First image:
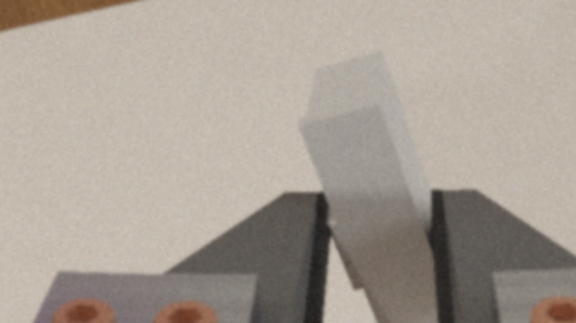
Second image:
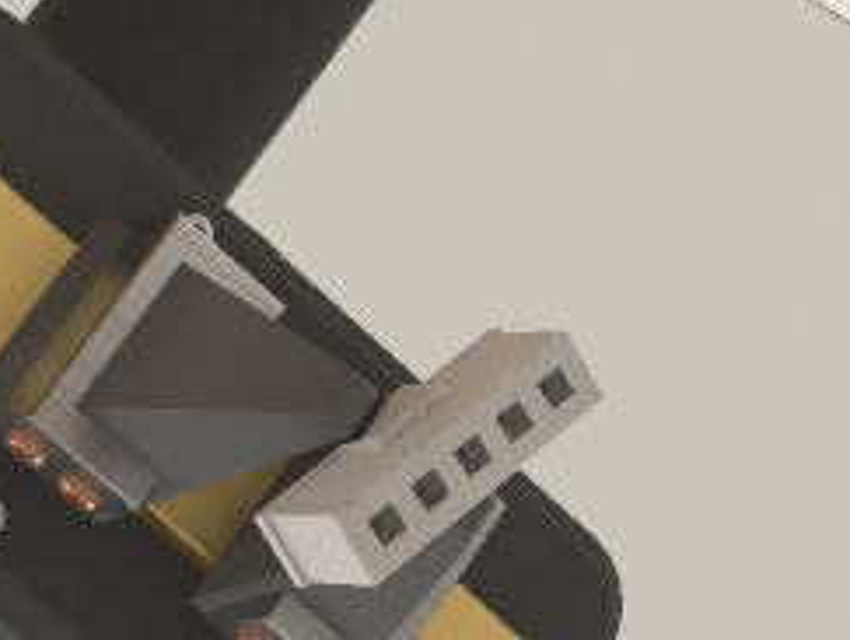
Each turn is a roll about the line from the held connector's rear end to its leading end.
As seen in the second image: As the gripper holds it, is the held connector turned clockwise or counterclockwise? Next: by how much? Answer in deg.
16.5 degrees clockwise
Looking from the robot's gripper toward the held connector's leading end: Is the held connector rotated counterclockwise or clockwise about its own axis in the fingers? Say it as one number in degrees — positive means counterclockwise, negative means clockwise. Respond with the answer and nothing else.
+16.5
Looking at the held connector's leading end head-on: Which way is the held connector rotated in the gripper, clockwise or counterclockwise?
clockwise
